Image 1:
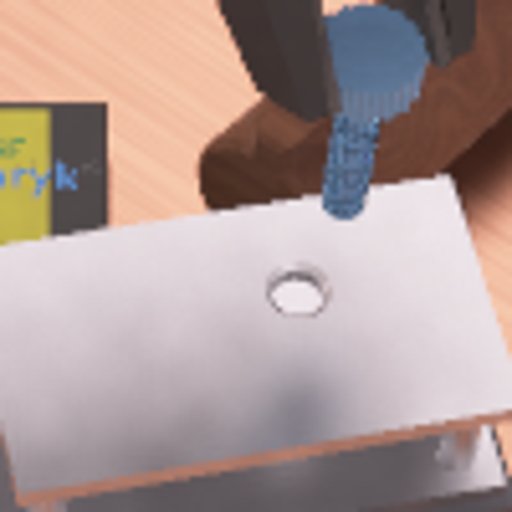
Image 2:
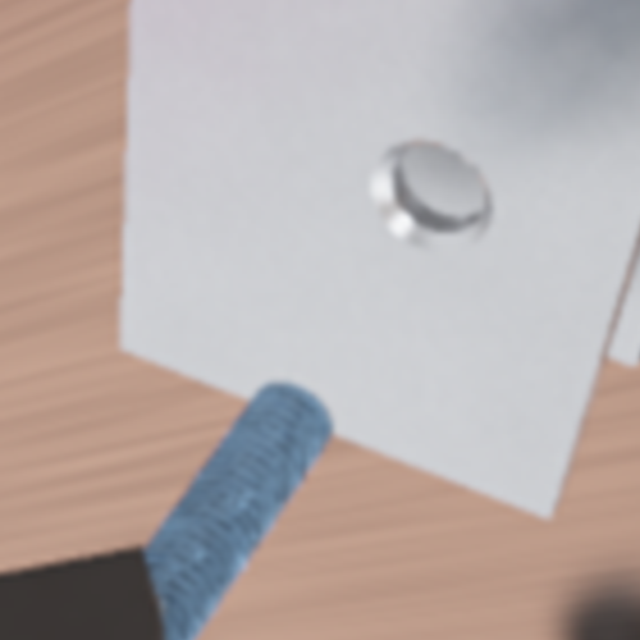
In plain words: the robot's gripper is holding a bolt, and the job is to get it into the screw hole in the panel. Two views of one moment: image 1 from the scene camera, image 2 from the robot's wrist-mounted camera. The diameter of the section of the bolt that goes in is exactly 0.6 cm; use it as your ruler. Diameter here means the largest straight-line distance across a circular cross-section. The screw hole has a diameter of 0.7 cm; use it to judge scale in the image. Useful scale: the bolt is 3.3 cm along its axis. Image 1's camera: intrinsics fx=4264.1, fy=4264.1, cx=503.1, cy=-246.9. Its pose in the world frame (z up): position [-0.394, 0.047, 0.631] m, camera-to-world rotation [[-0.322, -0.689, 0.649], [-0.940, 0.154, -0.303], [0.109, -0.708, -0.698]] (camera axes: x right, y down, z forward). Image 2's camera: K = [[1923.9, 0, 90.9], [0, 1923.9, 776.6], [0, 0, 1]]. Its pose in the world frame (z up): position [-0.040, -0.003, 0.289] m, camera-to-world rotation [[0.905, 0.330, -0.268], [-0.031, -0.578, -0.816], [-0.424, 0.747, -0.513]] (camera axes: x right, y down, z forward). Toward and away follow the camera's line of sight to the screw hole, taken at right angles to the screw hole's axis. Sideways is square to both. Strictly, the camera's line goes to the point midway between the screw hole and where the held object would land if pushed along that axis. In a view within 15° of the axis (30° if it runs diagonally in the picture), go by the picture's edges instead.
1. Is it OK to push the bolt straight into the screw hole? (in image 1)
No. Shift the bolt 3.8 mm left and 1.0 mm to the near side. Then push it straight in.

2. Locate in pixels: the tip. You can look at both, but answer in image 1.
(343, 202)

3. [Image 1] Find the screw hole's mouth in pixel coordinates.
(298, 289)

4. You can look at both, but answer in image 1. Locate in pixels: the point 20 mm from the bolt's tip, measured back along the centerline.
(358, 111)

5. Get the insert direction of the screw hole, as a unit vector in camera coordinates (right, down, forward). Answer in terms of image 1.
[-0.13, 0.66, 0.74]

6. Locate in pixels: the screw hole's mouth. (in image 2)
(431, 197)

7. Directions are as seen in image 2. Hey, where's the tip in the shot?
(294, 415)

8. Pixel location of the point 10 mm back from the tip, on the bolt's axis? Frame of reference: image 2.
(224, 515)

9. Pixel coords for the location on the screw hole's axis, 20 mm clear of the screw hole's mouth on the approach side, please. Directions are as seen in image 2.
(305, 378)

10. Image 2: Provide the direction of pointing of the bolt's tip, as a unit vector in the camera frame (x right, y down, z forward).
[0.49, -0.72, 0.50]

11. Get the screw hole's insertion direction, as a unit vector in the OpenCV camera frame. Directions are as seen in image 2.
[0.49, -0.72, 0.50]

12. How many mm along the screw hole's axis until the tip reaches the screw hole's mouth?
19.5 mm

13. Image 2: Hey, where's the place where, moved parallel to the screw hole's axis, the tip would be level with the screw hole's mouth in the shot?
(415, 240)

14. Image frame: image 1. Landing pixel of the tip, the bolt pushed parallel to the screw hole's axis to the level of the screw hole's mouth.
(328, 288)

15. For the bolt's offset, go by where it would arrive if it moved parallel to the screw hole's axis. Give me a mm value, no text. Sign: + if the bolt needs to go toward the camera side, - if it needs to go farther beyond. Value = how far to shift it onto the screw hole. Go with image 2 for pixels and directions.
3.9
